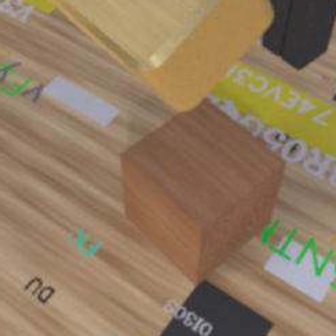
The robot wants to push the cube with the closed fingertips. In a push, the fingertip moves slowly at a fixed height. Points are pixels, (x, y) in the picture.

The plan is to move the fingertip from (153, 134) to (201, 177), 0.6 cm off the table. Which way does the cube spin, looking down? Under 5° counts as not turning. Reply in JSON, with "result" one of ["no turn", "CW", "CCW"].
{"result": "CW"}
